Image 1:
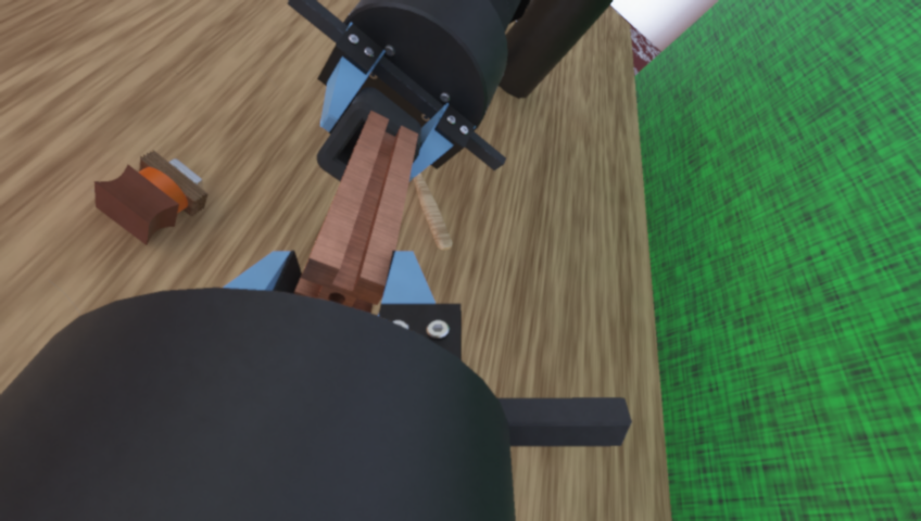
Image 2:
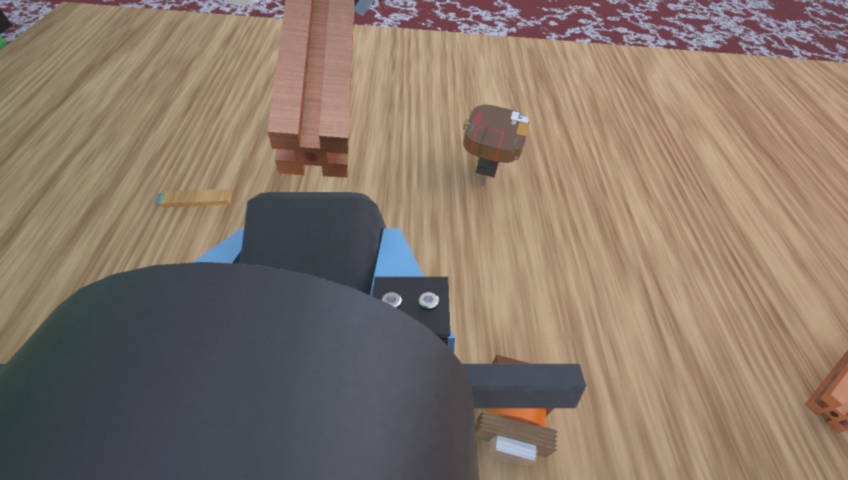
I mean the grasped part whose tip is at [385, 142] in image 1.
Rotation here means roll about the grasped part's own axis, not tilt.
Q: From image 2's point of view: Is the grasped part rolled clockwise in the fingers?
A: no
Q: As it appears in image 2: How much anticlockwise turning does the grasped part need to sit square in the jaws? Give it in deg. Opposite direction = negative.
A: -29
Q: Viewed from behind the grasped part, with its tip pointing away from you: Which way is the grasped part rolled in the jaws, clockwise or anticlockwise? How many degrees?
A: clockwise, 29 degrees
